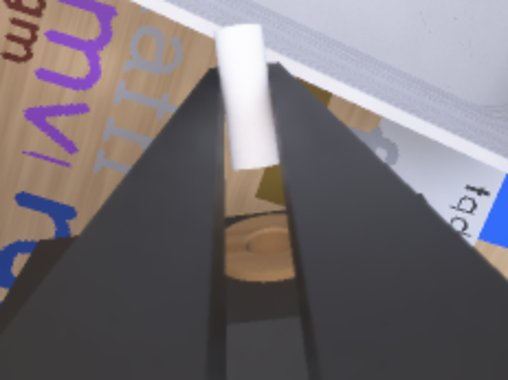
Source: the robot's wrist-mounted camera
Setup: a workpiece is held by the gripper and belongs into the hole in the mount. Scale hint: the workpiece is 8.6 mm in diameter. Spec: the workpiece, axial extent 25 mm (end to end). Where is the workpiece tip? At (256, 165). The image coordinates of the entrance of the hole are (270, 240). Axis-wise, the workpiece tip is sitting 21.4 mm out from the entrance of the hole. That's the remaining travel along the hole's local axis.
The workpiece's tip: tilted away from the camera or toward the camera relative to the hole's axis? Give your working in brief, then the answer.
If it were straight, the workpiece would be seen about 69° from end-on
It's seen about 85° from end-on
Its back end leans 85 - 69 = 16° away from the camera, so its tip points toward the camera
So: Toward
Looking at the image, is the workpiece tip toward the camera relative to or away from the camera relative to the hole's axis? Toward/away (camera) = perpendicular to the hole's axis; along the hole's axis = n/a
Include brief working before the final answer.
Tip at (256, 165), hole at (270, 240)
Gap along the axis ≈ 21.4 mm
Pushed straight in, it lands at (271, 275)
Its miss has a component of 34.4 px toward the camera
Scale that way ≈ 2.56 px/mm
Offset = 34.4 / 2.56 = 13.4 mm
So: Toward
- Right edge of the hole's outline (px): (295, 237)
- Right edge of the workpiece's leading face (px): (280, 162)
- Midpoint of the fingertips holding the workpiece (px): (245, 78)
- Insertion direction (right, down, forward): [0.14, 0.96, 0.22]
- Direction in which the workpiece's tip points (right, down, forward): [0.13, 0.99, -0.06]
